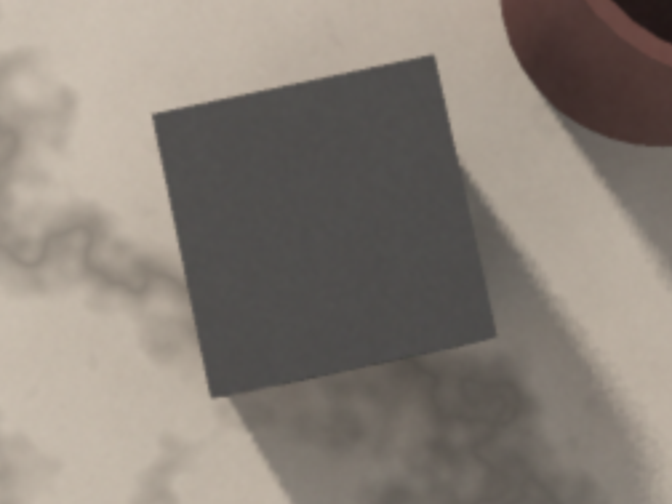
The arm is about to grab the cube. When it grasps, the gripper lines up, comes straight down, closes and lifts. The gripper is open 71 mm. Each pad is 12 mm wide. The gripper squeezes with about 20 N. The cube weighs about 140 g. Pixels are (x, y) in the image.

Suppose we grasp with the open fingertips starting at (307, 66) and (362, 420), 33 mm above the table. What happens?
It's held firmly, and lifts cleanly.
